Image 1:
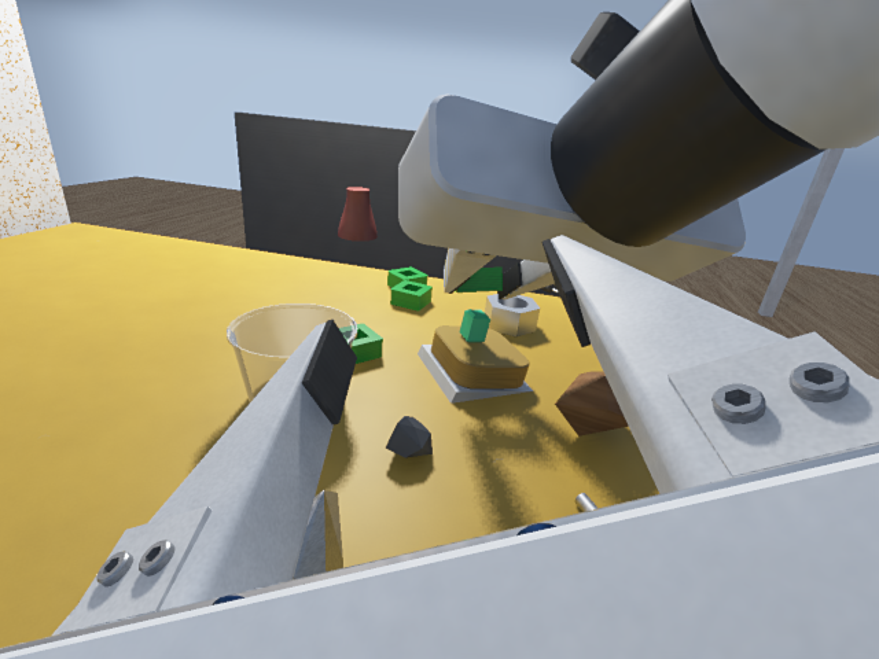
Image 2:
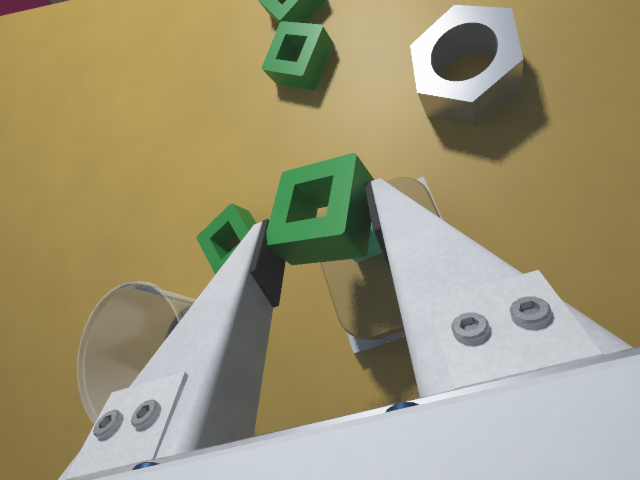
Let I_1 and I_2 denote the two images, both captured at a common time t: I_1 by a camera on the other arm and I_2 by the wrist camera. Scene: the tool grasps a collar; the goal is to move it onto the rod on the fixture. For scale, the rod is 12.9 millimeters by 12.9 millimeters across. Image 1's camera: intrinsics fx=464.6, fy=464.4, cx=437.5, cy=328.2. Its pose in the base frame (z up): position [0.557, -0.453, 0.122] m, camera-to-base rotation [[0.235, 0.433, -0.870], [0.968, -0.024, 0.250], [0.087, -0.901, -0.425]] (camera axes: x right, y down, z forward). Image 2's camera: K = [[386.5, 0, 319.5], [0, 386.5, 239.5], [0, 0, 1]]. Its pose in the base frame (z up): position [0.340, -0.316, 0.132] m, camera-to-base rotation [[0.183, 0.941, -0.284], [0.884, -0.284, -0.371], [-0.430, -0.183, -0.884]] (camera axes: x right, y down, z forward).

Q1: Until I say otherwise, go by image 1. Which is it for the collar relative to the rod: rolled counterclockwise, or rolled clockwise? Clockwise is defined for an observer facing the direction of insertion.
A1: Clockwise

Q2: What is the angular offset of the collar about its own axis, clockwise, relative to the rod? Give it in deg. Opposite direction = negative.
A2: 21

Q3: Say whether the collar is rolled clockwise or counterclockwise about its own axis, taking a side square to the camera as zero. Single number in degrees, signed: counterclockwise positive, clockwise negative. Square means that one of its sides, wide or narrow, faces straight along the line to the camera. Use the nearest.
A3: 7

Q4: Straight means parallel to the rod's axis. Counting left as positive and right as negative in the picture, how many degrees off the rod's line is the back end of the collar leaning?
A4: 17°

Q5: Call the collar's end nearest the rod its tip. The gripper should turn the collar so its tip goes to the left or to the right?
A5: So the tip goes to the left.

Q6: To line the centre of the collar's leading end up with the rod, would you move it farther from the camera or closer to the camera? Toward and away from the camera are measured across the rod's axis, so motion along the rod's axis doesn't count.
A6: Farther

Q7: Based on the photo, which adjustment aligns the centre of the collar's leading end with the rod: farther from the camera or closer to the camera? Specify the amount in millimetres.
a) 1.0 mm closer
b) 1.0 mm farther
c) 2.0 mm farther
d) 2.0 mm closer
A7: c

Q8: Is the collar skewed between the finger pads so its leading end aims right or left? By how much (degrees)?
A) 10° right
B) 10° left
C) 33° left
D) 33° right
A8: A

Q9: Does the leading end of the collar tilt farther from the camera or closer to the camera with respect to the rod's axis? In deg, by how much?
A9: 14° closer

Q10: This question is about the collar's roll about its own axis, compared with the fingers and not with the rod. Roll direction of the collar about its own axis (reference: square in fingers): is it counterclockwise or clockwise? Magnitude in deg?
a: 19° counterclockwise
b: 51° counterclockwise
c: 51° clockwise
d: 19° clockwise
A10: d
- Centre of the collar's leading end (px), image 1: [477, 291]
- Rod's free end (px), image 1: [478, 312]
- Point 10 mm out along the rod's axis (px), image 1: [482, 297]
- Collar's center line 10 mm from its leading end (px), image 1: [476, 274]
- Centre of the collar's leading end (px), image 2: [332, 223]
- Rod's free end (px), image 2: [356, 230]
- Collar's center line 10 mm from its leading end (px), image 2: [316, 206]
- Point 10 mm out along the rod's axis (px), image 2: [349, 222]
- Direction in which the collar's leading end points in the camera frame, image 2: [0.51, 0.47, 0.72]
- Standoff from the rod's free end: 14.1 mm
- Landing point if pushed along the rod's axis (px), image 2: [344, 234]
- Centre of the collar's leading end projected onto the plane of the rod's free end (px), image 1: [472, 311]

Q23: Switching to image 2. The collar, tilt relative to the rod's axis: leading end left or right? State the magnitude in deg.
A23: 14° right

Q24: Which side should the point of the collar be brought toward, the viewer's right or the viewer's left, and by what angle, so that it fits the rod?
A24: The viewer's left, 14°
